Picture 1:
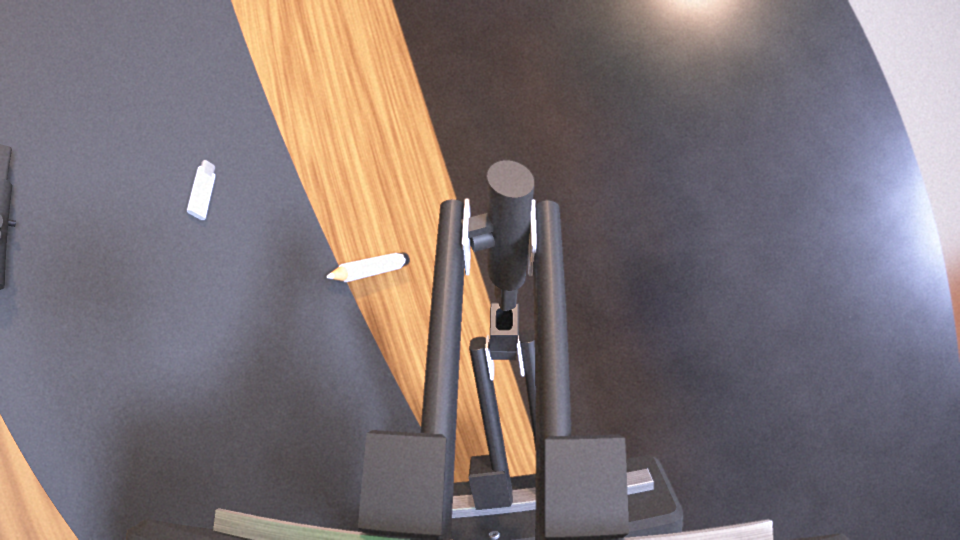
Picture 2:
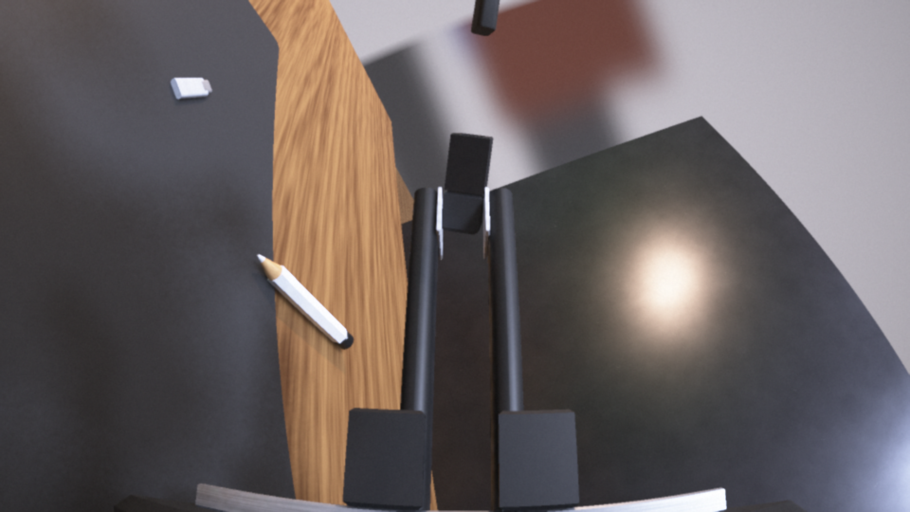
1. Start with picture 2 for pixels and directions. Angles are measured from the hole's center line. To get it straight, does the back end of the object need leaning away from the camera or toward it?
Toward the camera

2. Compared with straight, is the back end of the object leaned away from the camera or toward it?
Away from the camera

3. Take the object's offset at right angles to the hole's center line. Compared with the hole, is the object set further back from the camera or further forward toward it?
Further forward

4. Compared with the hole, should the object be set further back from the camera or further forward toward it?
Further back

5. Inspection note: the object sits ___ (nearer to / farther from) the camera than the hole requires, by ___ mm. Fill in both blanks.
Nearer to, 6.8 mm

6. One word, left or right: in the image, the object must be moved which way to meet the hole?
right

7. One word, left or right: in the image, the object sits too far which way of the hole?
left

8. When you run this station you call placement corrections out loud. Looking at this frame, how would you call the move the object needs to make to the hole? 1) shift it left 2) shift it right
2
